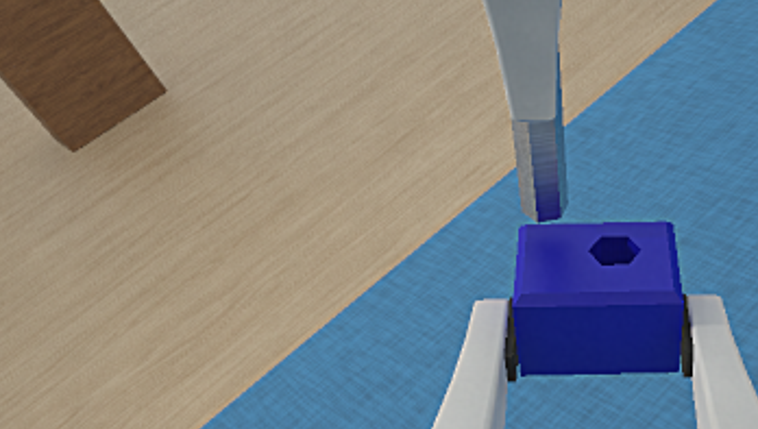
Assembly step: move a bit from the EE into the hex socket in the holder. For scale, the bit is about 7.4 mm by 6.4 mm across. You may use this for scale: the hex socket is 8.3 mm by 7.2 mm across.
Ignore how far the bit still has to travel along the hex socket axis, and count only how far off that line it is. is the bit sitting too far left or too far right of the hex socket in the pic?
too far left
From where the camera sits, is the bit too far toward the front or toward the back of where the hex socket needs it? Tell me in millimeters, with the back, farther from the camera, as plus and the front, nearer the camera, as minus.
+6.5 mm
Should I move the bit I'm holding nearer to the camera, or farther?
I should move it nearer.
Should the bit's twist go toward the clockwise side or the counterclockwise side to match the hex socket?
clockwise
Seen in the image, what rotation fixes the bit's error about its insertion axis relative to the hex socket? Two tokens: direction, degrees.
clockwise 13.2
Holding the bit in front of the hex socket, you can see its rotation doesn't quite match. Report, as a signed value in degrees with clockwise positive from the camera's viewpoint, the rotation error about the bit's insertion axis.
-13.2 degrees
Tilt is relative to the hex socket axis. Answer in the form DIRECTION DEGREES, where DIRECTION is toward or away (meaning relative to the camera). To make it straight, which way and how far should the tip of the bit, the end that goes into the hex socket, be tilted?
toward 5.3
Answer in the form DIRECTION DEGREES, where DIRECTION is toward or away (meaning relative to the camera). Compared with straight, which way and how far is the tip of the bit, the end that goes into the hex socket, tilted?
away 5.3
